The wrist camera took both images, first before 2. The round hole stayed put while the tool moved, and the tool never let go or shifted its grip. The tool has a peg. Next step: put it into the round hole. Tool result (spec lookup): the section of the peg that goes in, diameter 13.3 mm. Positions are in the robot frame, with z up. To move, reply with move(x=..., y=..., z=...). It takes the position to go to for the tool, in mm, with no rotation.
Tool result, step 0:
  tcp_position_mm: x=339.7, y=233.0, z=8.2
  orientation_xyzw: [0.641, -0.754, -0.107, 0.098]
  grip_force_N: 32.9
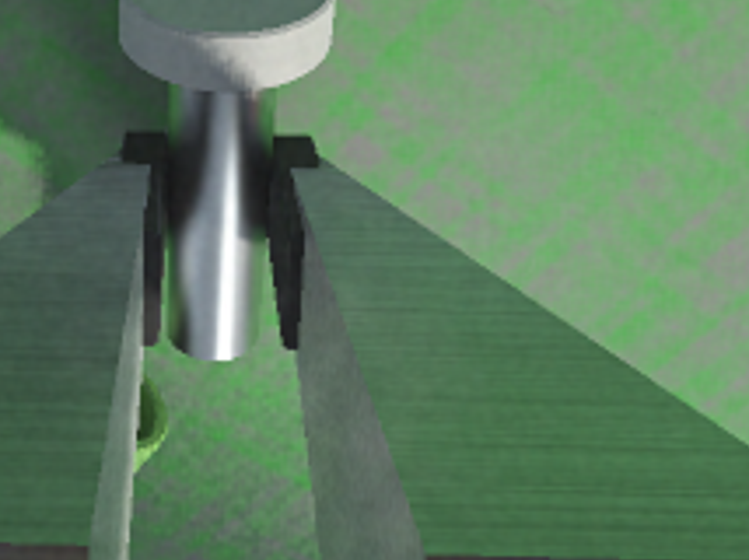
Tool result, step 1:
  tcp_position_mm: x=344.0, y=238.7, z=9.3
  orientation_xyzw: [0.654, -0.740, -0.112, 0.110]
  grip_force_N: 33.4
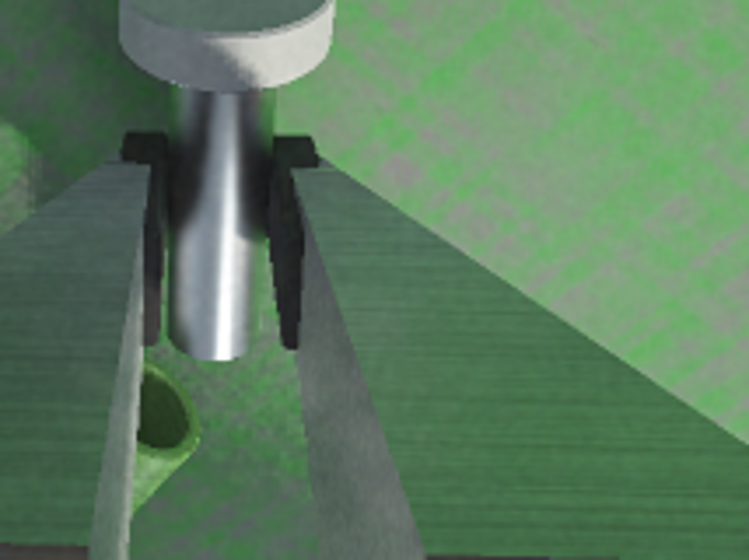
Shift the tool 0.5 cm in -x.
move(x=339.0, y=238.7, z=9.3)
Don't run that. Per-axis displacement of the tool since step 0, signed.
x=4.3, y=5.7, z=1.1
